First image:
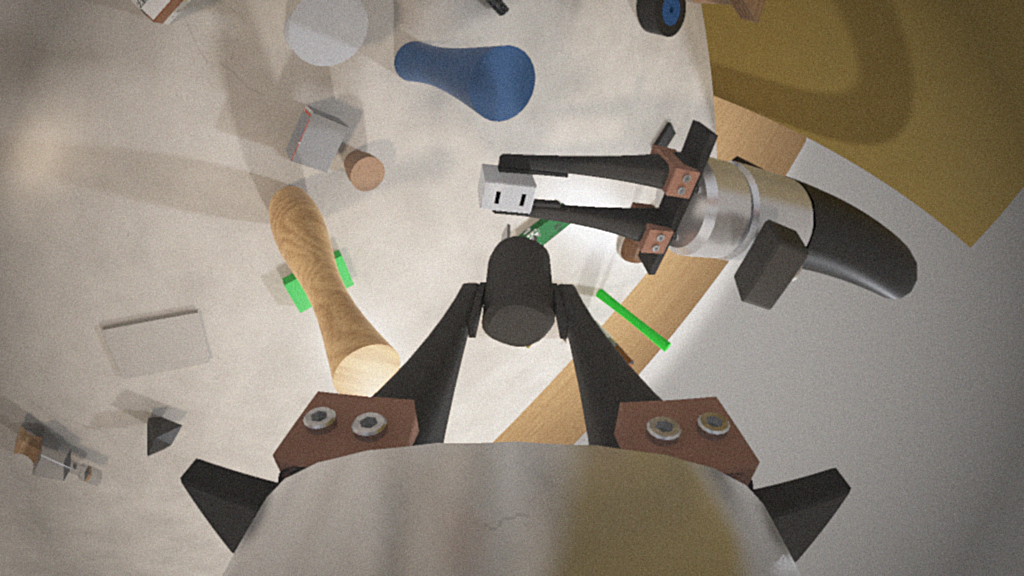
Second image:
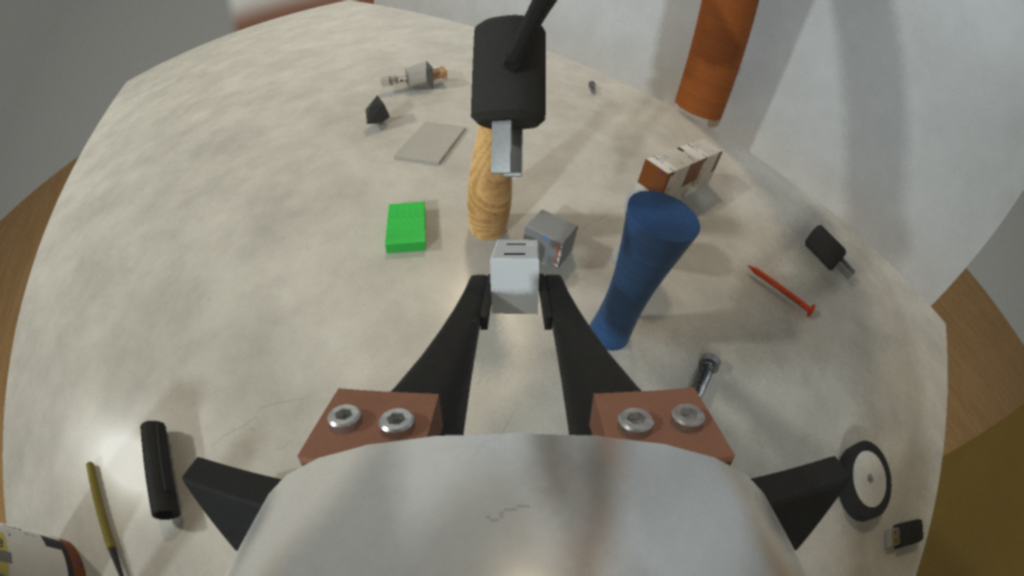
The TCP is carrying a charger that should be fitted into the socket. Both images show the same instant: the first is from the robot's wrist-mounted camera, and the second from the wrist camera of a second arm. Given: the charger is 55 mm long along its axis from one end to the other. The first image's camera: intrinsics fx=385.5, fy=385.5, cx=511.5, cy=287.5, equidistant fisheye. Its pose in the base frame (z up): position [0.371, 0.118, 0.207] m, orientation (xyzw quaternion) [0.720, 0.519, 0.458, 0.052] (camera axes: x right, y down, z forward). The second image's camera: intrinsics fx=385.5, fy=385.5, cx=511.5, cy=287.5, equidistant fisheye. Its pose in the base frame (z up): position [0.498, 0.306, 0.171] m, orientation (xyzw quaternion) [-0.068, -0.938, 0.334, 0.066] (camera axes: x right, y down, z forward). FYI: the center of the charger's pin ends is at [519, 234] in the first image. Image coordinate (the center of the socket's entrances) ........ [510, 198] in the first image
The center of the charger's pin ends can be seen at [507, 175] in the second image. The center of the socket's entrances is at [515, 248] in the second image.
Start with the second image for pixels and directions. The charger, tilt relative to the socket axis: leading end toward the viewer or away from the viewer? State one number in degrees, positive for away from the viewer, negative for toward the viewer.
-9.3

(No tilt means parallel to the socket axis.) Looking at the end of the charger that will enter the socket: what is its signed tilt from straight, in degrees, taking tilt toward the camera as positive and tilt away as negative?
9.3°

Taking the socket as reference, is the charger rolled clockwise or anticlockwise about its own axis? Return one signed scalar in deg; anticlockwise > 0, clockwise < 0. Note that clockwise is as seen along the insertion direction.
-14.3

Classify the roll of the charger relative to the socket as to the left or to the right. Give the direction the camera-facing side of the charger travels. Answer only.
left

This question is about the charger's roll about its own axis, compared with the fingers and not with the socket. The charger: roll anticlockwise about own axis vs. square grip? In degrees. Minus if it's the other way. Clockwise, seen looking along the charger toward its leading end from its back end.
-25.8

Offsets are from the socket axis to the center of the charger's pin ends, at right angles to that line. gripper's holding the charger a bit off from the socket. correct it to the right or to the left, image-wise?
to the right

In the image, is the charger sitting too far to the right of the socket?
No

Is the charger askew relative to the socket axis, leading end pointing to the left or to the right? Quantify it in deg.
left, 1.5 deg
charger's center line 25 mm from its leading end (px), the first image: [518, 270]
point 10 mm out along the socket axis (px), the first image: [513, 209]
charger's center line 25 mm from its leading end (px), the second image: [508, 104]
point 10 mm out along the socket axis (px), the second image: [515, 221]
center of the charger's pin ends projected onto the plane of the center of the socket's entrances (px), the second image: [508, 249]
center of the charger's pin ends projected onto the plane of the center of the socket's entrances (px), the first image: [511, 203]
